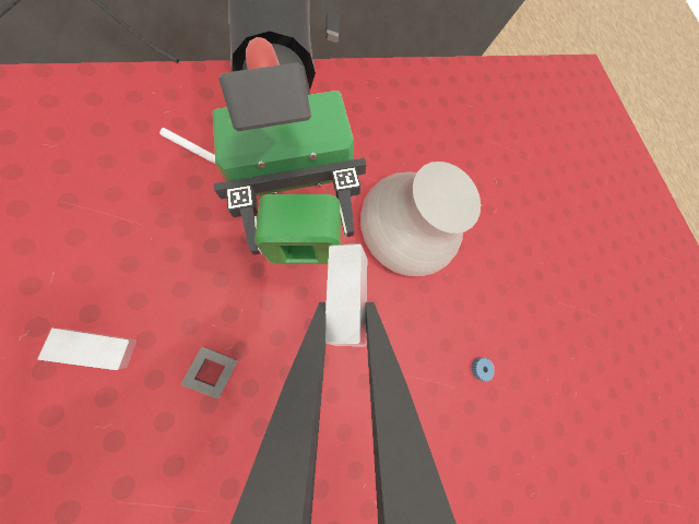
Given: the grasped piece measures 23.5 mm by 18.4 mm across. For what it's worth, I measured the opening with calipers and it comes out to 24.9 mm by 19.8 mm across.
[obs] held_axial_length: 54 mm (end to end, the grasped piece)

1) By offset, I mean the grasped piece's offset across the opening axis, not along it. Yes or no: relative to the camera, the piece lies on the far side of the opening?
No
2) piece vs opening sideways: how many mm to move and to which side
30.8 mm, left
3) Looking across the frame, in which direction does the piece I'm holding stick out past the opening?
To the right.
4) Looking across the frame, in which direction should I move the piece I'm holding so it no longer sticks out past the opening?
To the left.
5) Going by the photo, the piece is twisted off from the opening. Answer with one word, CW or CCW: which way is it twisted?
CCW
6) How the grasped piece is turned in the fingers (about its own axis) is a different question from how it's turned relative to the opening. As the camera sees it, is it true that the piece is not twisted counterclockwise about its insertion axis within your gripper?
No
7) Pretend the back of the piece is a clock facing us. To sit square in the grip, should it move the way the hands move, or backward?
It should move the way the hands move, 11.7°.
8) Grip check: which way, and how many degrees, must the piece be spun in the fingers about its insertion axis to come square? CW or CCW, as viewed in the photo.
CW 11.7°
